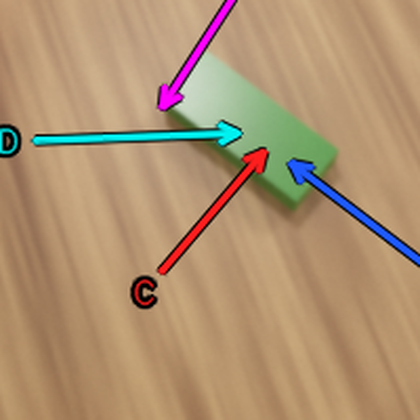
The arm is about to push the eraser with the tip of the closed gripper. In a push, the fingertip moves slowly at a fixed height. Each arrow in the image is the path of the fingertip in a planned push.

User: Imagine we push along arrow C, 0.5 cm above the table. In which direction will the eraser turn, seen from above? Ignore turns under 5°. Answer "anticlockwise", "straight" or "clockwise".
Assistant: anticlockwise
